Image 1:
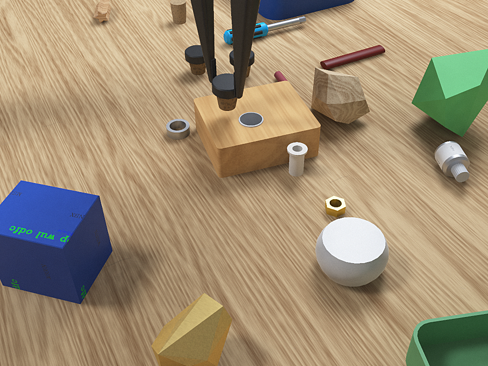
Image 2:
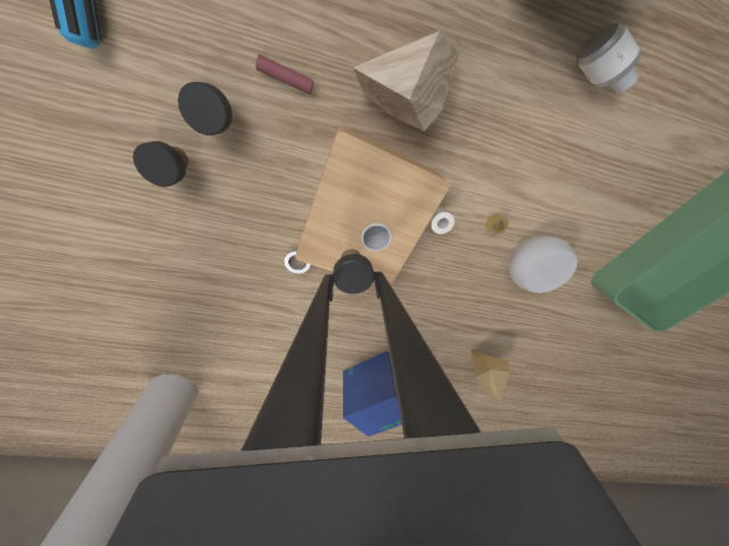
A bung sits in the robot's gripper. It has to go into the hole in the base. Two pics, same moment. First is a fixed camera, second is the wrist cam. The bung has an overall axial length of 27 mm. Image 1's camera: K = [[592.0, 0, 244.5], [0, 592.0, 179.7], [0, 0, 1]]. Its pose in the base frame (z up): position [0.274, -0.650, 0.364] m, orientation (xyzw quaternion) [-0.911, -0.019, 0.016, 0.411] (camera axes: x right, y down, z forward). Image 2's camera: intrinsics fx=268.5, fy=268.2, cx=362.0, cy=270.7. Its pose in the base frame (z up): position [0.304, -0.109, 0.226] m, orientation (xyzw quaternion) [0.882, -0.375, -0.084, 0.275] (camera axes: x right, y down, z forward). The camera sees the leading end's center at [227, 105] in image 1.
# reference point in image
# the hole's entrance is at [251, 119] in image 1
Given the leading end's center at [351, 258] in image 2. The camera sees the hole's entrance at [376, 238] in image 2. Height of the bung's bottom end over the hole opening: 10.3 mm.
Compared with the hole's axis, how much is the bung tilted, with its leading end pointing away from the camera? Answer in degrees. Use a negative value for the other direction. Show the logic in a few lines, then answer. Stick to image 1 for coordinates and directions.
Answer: Leading end at [227, 105]
20 mm back along its center line: [227, 88]
If it were straight, that would be at [226, 87]
The difference has a component of 0.5 px closer to the camera
At about 0.59 px/mm, that's 0.5 / 0.59 = 0.8 mm
Its back end leans asin(0.8 / 20) = 2° that way, so its leading end points farther from the camera
=> 2

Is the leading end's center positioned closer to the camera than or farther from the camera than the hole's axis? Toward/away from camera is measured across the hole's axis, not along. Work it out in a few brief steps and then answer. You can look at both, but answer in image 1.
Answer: Image 1: leading end at [227, 105], hole at [251, 119]
Image 2: leading end at [351, 258], hole at [376, 238]
Let g be the gap along the axis, d the offset away from image 1's camera, and s the offset to the right in image 1
s ≈ -22.2 mm
In image 1 it looks 12.5 mm out along the axis: 0.81 g + 0.58 d + 0.01 s = 12.5
In image 2 it looks 10.6 mm out along the axis: 0.45 g - 0.72 d - 0.52 s = 10.6
Solving: g = 10.2 mm, d = 7.7 mm
=> Farther

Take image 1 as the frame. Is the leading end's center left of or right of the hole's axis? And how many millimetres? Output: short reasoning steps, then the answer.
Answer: Leading end at [227, 105], hole at [251, 119]
Gap along the axis ≈ 10.3 mm
Pushed straight in, it lands at [227, 114]
Its miss has a component of 23.4 px left
Scale that way ≈ 1.05 px/mm
Offset = 23.4 / 1.05 = 22.3 mm
=> 22.3 mm left
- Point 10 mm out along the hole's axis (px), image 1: [250, 110]
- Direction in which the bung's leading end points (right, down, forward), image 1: [-0.02, 0.72, 0.69]
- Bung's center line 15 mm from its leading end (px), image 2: [352, 268]
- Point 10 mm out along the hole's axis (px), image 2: [377, 244]
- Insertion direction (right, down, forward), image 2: [-0.06, -0.55, 0.83]
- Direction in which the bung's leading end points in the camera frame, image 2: [-0.11, -0.54, 0.83]
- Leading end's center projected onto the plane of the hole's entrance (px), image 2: [350, 251]
